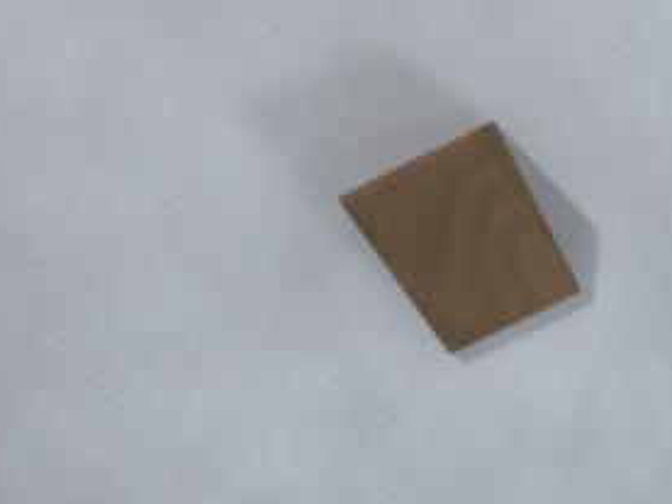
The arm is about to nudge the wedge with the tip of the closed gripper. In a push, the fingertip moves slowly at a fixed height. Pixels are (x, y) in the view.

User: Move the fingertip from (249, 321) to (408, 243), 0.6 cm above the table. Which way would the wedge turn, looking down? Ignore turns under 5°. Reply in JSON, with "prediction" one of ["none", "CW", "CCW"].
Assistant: {"prediction": "none"}
